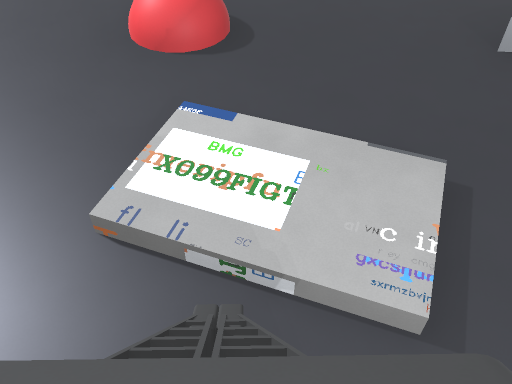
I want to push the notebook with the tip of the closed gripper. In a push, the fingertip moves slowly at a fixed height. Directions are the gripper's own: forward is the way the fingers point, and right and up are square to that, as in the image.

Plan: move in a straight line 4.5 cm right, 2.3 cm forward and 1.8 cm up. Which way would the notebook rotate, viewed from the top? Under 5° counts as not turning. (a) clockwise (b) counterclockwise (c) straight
b

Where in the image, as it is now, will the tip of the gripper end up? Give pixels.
(334, 254)

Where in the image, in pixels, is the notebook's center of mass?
(278, 194)
